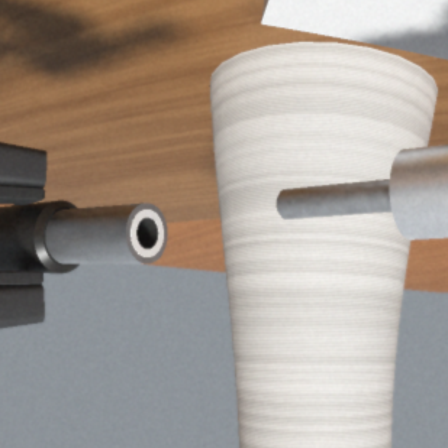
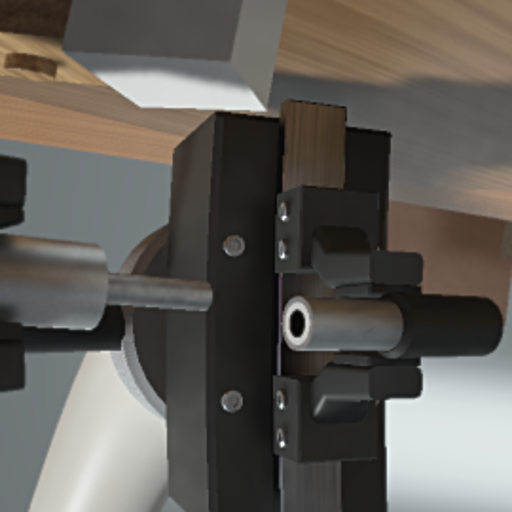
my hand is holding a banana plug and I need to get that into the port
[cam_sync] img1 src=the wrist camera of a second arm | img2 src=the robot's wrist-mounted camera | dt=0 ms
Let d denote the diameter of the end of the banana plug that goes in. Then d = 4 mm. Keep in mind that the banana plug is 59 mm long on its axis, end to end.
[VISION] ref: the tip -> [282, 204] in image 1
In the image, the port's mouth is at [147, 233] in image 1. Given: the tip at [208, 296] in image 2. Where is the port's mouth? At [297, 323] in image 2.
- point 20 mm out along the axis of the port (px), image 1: [261, 229]
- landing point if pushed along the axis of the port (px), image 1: [173, 210]
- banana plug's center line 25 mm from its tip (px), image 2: [41, 282]
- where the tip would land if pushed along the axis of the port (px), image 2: [317, 301]
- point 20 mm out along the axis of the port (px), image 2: [186, 321]
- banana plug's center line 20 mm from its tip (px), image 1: [424, 193]
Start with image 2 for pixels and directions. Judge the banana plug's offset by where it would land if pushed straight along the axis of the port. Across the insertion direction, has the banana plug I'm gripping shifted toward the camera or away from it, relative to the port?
It has shifted toward the camera.
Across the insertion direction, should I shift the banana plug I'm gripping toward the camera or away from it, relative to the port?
I should shift it away from the camera.
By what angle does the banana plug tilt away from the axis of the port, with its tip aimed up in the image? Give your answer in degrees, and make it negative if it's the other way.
-2
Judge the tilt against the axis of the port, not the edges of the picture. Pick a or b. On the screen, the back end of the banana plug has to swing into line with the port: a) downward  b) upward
a
